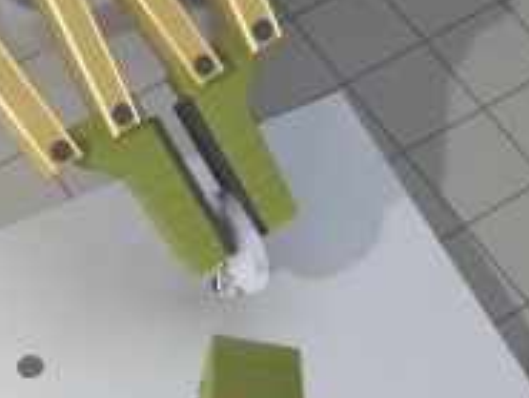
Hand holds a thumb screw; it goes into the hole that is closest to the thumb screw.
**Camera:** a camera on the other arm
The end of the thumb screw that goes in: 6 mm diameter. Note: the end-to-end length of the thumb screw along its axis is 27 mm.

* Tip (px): (229, 286)
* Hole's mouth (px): (224, 282)
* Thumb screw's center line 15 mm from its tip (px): (235, 249)
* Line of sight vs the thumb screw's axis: 34 deg
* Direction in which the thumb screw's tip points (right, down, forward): [-0.11, 0.45, 0.88]
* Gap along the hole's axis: 2 mm
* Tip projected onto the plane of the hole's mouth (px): (229, 290)
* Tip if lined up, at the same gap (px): (224, 277)

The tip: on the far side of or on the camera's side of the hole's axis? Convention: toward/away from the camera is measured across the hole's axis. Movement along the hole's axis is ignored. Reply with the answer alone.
Camera's side

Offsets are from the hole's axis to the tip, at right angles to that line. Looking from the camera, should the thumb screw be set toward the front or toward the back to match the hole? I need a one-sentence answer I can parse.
It should be set toward the back.

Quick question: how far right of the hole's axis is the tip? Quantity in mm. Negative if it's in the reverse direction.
1

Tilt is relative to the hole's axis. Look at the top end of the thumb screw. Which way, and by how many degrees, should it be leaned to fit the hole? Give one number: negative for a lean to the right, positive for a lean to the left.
+6°

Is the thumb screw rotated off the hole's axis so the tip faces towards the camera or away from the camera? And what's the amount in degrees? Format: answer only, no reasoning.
4 deg towards

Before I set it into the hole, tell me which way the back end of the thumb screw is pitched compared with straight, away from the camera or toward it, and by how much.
Away from the camera by 4°
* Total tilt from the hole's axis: 7 deg
